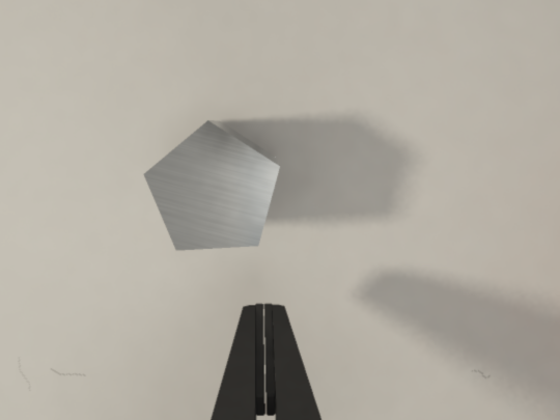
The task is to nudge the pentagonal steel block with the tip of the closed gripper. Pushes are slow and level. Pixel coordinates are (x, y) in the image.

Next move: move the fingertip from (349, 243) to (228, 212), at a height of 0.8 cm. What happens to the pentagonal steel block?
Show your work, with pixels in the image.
In the image, it goes mostly left.
The center of mass is at (218, 183). Projected to the push's height, it's at (221, 180).
The push's line passes below the center of mass.
Pushing left, below the center of mass, turns it clockwise.
Answer: It slides, and turns clockwise by about 35° (seen from above).
